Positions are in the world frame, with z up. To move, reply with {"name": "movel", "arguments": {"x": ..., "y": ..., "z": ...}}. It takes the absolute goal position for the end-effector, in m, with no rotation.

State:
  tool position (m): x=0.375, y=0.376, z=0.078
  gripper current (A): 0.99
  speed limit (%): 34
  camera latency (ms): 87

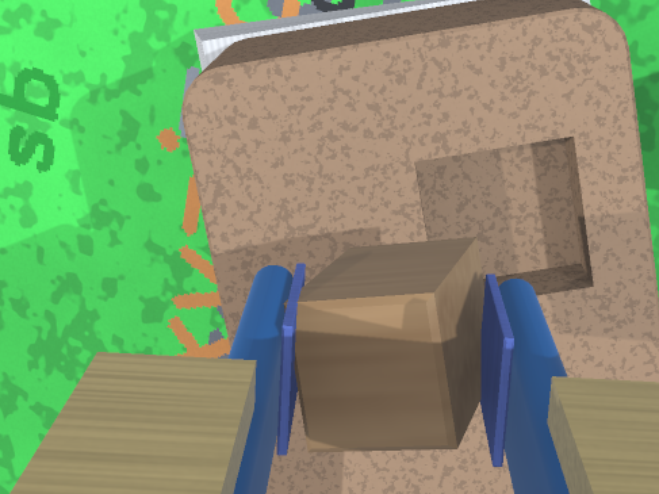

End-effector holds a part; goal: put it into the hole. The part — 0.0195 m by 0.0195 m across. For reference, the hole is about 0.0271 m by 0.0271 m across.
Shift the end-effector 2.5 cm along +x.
{"name": "movel", "arguments": {"x": 0.400, "y": 0.376, "z": 0.078}}
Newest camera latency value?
87 ms
